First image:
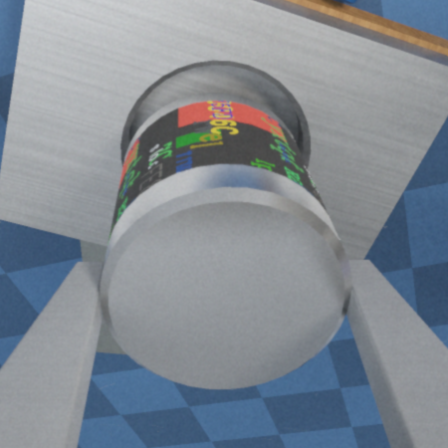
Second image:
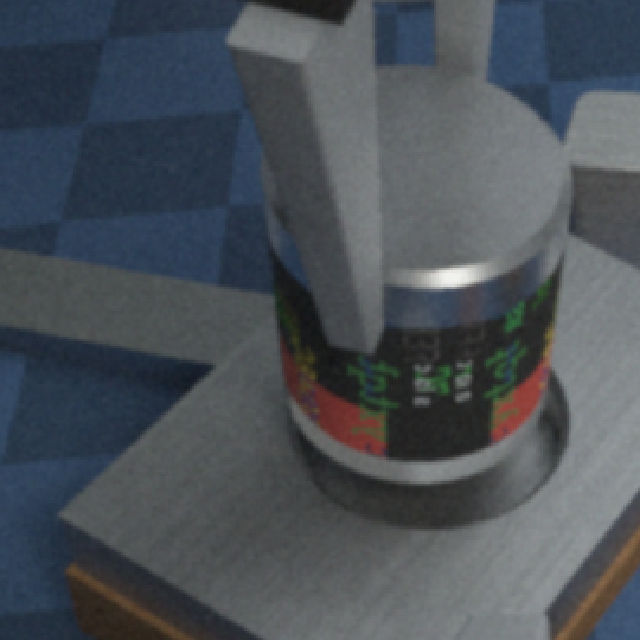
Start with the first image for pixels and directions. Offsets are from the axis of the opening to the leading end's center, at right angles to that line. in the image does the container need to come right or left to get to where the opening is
right

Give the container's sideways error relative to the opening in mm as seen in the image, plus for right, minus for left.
-1.6 mm

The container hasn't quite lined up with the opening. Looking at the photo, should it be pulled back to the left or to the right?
It should be pulled back to the right.

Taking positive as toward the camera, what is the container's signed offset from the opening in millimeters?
-3.2 mm

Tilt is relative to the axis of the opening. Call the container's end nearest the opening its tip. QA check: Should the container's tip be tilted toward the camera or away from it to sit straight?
The tip should be tilted 1.6° toward the camera.
